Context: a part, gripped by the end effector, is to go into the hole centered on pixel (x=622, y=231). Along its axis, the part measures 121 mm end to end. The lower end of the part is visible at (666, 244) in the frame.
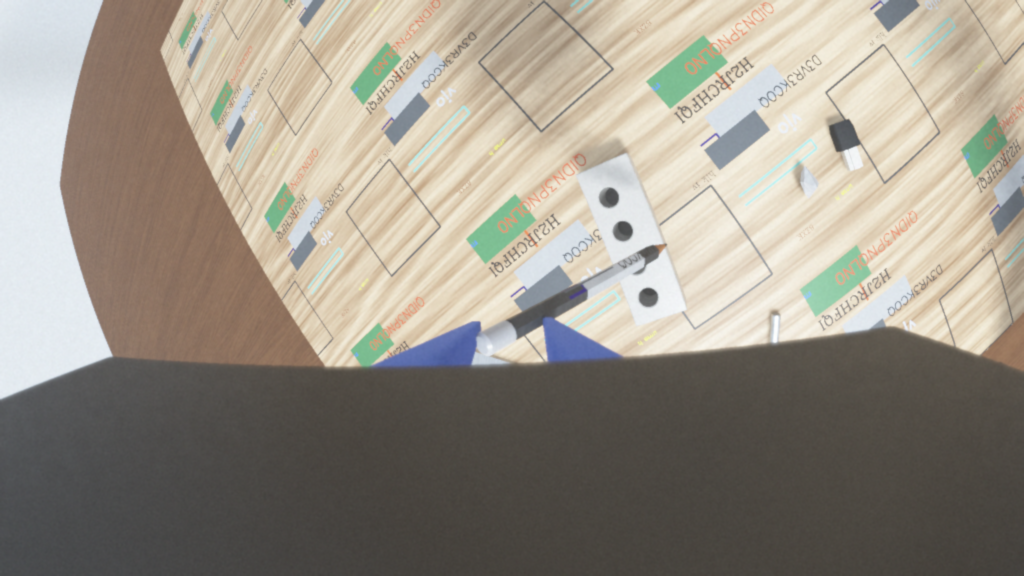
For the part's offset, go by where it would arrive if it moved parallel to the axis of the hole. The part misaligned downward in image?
No

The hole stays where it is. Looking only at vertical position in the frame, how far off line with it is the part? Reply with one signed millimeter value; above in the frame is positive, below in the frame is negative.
+3.3 mm

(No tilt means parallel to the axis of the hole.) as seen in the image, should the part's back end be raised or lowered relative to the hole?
it should be raised.

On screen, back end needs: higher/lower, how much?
Higher, 9°

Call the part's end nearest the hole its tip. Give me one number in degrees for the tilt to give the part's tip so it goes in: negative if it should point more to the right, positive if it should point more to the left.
+26°

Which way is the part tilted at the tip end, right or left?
Right

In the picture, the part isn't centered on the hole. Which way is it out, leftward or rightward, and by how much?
Rightward, 29.7 mm

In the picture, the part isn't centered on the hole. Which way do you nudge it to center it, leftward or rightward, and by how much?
Leftward, 29.7 mm
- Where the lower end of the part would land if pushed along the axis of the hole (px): (667, 229)
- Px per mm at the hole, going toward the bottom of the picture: 1.5
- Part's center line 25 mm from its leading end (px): (642, 257)
